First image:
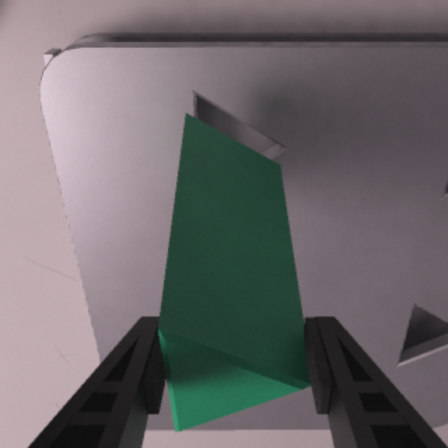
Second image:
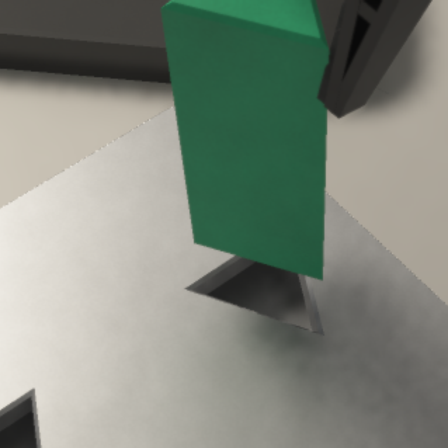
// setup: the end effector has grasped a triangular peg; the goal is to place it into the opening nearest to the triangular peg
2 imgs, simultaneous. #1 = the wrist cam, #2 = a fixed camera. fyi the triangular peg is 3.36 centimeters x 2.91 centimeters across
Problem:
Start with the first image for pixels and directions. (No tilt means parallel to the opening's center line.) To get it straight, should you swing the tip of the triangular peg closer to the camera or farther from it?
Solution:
farther
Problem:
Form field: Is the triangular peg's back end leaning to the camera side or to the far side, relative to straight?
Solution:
The back end leans 7.9° to the far side.
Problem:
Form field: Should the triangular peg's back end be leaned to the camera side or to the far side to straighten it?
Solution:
The back end should be leaned 7.9° to the camera side.
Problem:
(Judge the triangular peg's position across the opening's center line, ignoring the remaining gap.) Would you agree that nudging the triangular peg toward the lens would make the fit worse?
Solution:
Yes
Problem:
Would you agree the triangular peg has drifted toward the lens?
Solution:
Yes
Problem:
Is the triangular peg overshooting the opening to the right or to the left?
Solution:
left
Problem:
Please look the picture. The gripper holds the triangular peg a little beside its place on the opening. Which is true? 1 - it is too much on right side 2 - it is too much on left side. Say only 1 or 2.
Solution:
2
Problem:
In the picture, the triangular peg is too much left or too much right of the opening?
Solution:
Too much left
